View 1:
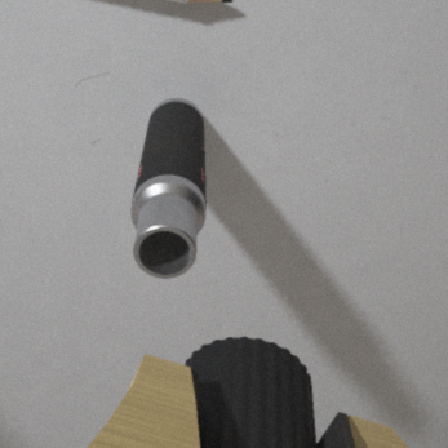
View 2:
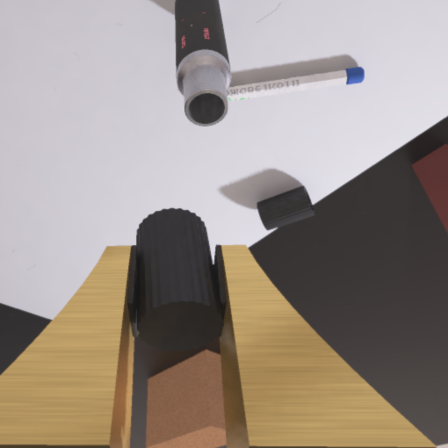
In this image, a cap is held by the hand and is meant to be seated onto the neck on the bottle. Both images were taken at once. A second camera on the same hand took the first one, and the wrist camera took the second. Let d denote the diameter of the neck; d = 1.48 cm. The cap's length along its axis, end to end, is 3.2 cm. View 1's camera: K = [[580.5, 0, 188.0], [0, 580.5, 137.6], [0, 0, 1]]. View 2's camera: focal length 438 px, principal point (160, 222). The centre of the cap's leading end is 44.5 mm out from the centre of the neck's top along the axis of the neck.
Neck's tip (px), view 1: (164, 253)
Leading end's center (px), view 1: (245, 383)
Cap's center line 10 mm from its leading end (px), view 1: (243, 442)
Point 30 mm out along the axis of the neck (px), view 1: (156, 346)
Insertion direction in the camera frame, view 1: [0.02, -0.39, 0.92]
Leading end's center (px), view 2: (171, 234)
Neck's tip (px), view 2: (206, 108)
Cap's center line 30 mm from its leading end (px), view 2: (180, 322)
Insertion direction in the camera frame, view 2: [0.01, -0.76, 0.65]
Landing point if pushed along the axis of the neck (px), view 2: (171, 136)
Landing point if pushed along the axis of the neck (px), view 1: (231, 229)

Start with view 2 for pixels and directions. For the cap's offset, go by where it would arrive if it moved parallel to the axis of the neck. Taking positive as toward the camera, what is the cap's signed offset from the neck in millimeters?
-11 mm

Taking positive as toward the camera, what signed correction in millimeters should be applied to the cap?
+11 mm

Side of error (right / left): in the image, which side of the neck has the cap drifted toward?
Left

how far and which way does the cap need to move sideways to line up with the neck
13 mm right

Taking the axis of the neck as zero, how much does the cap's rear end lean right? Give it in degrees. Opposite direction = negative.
4

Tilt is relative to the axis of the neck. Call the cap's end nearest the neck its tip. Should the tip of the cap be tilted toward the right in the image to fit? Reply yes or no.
yes

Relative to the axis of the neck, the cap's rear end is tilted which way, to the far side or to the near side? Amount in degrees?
Near side, 7°

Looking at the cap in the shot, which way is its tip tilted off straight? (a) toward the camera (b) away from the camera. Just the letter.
b
